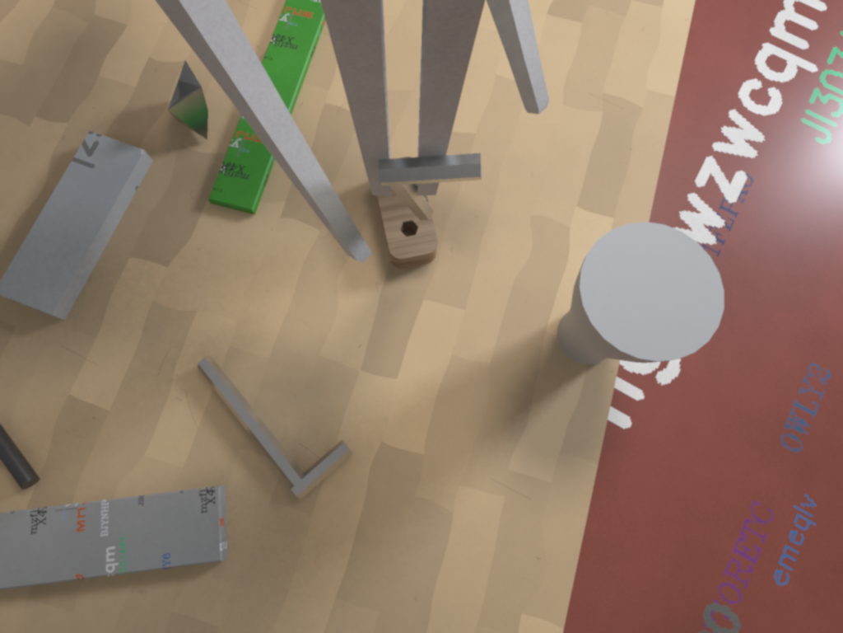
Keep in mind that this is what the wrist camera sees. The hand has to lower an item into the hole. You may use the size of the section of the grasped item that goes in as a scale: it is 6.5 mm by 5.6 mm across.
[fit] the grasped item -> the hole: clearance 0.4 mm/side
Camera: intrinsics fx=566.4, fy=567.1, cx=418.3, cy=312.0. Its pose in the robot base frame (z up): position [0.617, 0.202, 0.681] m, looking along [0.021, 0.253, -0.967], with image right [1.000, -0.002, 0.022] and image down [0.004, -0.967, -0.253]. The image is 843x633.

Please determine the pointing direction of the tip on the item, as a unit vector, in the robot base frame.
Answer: [0.15, 0.26, -0.95]
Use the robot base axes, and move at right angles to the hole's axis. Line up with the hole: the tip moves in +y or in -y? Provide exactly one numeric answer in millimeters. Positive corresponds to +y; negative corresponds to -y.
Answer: 4.0
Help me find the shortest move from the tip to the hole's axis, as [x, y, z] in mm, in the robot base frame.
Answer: [-5.2, 4.0, 0.0]
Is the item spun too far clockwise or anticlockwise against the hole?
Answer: clockwise
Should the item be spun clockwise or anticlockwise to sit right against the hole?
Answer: anticlockwise
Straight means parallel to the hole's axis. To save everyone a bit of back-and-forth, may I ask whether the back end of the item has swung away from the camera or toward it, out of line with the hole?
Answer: Toward
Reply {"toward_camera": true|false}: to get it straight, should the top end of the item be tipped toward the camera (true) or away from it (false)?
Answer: {"toward_camera": false}
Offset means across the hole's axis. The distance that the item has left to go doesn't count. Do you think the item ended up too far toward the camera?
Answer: Yes
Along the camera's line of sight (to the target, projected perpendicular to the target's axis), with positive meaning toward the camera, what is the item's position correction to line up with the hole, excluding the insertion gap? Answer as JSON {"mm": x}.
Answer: {"mm": -3.8}
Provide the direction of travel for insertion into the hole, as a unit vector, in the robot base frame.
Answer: [0.00, 0.00, -1.00]
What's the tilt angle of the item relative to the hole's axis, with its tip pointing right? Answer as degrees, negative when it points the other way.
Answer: 8.3
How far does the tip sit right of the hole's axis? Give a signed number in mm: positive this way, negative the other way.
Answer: 5.4
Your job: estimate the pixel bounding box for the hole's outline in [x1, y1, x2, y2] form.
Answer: [400, 220, 418, 236]
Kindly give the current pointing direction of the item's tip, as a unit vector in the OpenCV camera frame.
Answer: [0.13, -0.01, 0.99]
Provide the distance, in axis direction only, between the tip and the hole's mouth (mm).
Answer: 23.7 mm
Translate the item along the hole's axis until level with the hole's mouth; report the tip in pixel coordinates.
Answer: [422, 238]
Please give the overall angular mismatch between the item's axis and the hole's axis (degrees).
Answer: 17.8°
